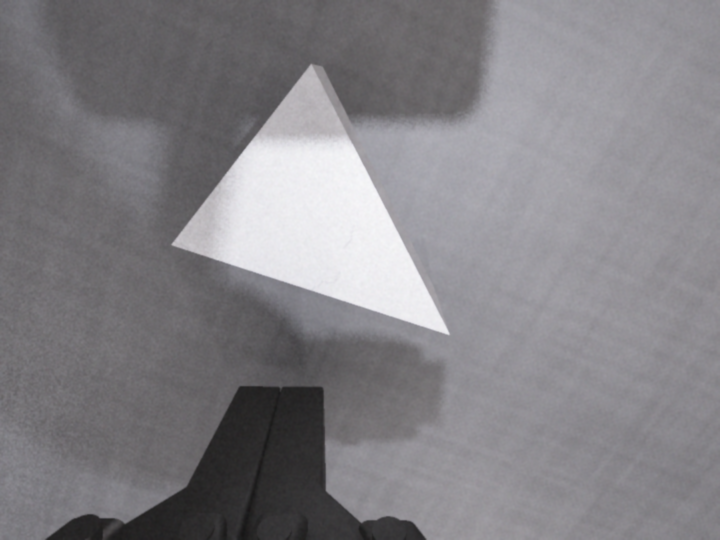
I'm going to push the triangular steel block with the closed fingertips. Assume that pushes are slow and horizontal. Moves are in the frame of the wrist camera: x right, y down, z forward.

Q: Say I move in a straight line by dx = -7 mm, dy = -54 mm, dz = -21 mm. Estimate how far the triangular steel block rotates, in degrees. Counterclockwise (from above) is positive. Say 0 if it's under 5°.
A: -47

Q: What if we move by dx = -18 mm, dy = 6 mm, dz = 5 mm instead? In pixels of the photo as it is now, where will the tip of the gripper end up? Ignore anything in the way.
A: [203, 448]
